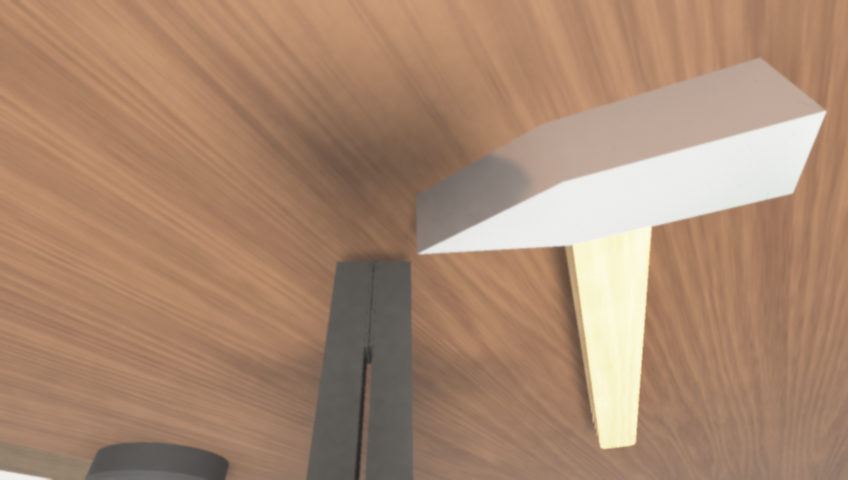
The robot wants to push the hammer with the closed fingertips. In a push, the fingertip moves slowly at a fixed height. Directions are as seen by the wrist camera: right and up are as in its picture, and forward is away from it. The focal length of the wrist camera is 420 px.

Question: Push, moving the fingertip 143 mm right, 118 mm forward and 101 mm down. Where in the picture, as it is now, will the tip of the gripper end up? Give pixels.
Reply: [635, 424]

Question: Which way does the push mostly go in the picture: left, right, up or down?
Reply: right

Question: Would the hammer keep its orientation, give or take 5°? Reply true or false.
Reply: false
